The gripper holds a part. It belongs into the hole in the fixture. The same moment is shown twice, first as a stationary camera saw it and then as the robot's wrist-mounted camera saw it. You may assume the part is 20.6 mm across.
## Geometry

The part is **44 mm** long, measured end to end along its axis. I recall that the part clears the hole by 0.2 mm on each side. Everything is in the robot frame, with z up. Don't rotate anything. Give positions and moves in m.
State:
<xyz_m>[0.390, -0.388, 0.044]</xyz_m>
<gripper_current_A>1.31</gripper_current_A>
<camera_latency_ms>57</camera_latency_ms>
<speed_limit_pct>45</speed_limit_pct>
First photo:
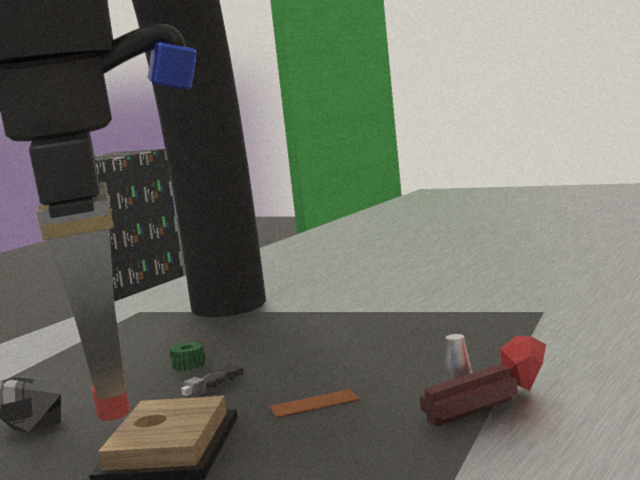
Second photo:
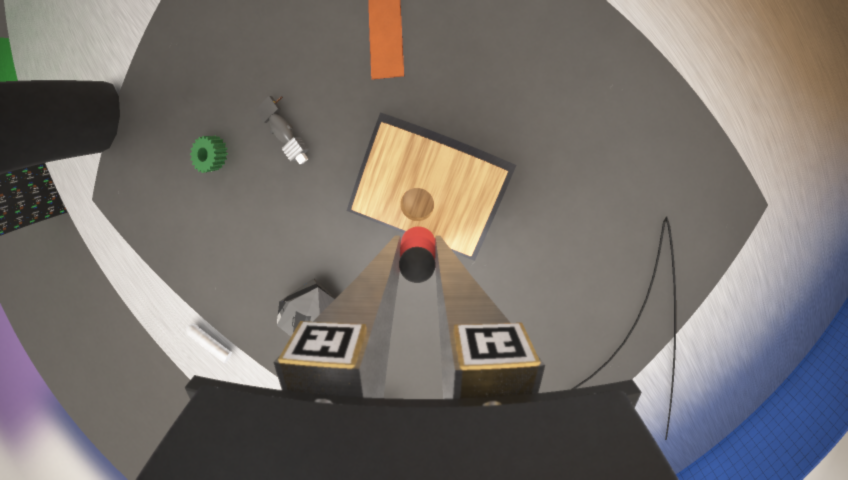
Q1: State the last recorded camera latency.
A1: 57 ms
